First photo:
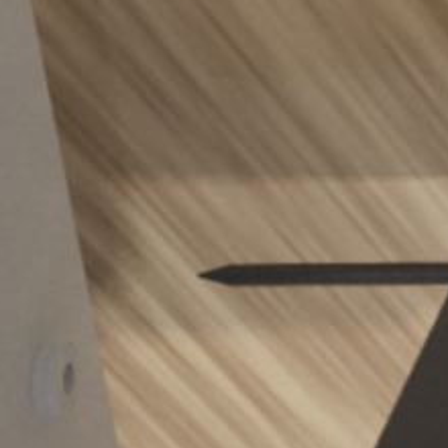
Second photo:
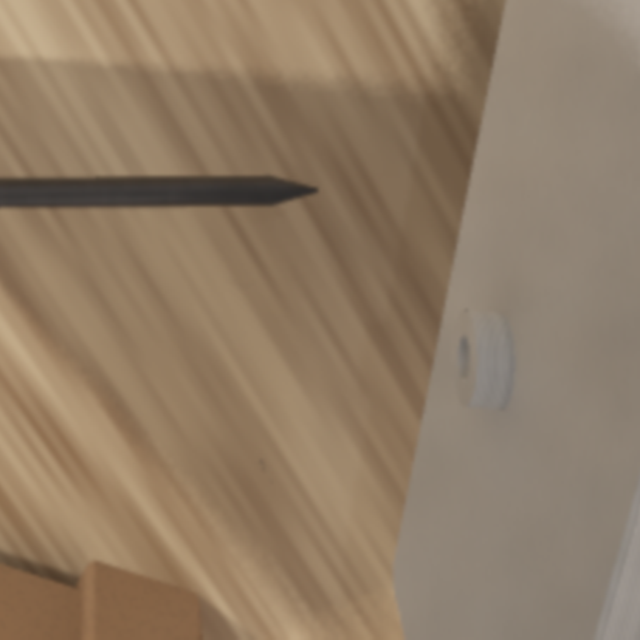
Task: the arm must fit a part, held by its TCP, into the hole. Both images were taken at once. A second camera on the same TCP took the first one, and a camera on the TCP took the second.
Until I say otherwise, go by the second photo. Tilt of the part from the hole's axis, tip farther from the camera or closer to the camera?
Farther
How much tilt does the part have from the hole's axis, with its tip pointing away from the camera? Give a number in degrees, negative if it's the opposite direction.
2.7
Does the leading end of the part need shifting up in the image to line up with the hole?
No
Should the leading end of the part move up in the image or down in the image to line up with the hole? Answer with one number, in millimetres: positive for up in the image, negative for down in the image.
-15
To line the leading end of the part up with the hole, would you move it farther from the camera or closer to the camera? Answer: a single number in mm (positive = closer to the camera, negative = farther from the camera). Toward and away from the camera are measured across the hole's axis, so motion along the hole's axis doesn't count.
19
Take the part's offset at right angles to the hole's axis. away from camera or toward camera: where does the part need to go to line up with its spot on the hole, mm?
toward camera, 19 mm
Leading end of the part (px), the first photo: [196, 275]
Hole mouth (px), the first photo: [68, 378]
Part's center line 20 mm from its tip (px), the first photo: [335, 274]
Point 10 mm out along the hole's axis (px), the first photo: [150, 376]
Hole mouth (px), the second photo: [464, 357]
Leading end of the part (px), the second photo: [318, 190]
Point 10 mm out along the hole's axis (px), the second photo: [353, 348]
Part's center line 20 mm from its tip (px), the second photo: [129, 191]
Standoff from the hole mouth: 10 mm
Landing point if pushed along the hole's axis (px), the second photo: [417, 197]
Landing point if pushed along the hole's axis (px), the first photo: [124, 277]
